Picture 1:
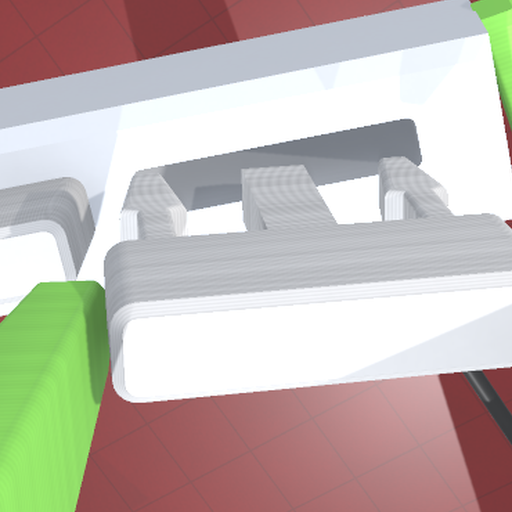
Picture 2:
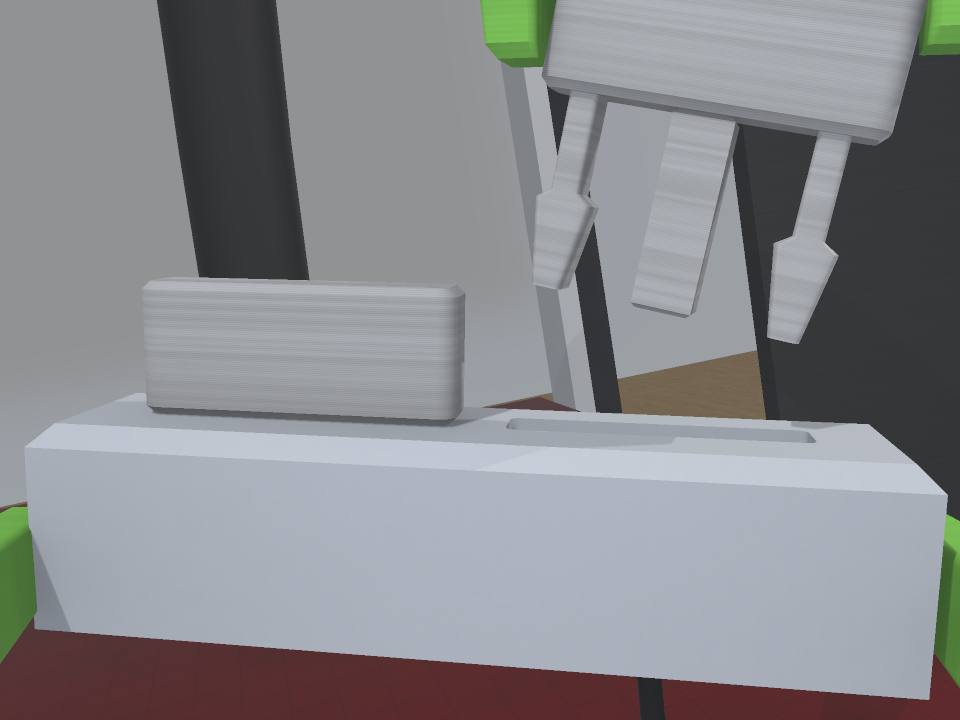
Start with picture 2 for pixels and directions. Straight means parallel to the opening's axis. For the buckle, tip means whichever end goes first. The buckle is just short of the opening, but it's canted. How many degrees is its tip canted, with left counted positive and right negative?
+10.3°

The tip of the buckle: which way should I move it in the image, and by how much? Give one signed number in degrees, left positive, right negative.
-10.3°

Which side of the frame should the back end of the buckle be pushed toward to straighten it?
Left

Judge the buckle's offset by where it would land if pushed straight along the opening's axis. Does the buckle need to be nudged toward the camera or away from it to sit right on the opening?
Toward it

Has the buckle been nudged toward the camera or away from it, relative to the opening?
Away from it

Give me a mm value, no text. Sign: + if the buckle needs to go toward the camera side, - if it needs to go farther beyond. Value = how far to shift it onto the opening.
2.2
